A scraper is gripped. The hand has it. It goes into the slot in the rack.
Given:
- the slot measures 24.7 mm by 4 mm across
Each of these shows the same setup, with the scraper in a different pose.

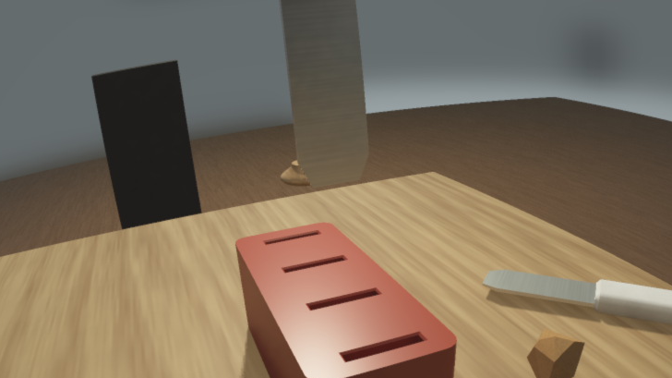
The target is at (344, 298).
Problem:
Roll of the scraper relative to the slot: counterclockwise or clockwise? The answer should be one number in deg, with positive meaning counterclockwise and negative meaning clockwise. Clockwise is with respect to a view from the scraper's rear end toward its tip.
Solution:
0.0
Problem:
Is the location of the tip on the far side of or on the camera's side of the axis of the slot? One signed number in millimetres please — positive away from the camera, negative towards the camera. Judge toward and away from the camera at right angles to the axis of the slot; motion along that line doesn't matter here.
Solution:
0.0
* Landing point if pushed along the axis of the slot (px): (344, 298)
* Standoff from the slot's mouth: 40.2 mm

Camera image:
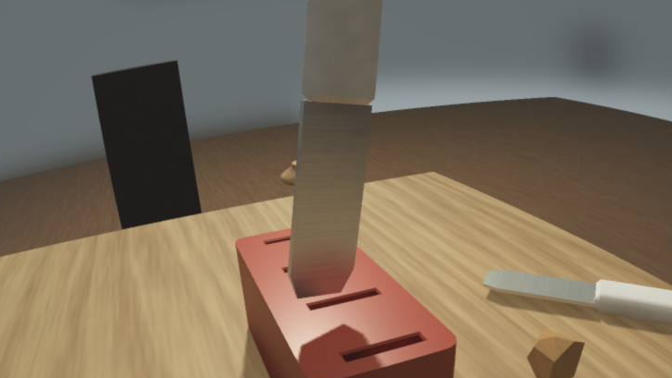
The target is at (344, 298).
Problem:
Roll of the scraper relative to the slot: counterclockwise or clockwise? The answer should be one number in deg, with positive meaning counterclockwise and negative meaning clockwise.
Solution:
11.7
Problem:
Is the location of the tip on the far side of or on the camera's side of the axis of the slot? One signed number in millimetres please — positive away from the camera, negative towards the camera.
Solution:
-12.1
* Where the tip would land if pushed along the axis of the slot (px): (321, 318)
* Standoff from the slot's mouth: 8.5 mm

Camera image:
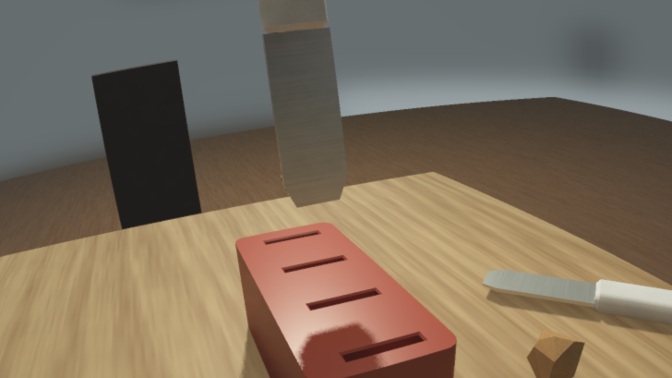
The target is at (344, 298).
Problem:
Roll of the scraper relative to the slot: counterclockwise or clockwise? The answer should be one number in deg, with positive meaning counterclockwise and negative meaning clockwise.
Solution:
1.0
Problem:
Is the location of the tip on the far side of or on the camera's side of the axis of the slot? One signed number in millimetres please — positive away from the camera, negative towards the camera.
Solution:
15.3
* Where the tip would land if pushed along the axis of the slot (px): (325, 280)
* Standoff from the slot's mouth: 29.4 mm

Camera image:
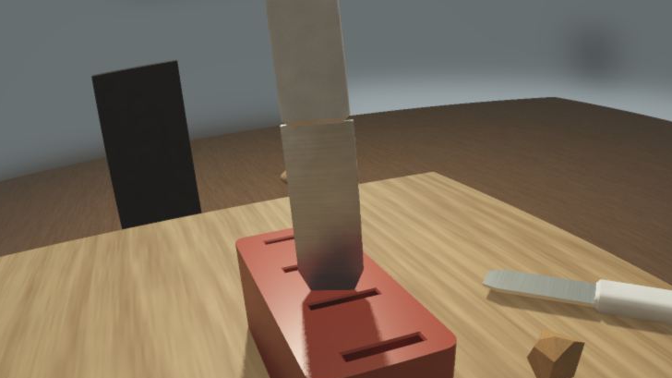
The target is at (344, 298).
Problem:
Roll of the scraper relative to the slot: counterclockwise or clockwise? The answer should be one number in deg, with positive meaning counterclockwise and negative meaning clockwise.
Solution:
-25.8
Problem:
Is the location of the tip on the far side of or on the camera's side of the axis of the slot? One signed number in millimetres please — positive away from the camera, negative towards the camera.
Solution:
7.1
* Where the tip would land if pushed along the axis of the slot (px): (332, 290)
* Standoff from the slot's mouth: 0.2 mm

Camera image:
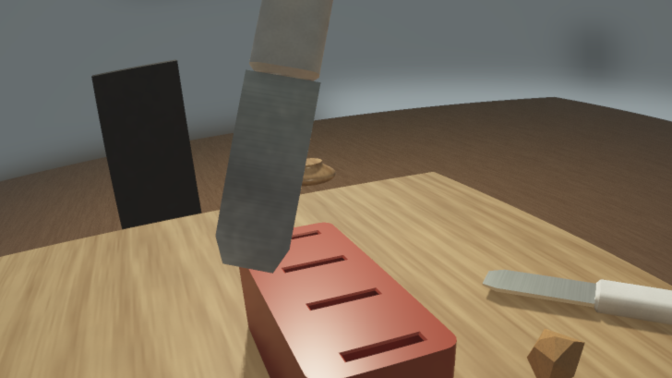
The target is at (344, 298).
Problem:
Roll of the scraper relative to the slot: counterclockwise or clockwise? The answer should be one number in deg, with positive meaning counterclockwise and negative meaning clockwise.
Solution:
-17.9
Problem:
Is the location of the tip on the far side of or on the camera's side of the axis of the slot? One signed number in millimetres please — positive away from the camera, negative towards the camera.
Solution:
-11.8
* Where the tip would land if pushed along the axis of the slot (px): (256, 325)
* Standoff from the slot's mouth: 20.1 mm
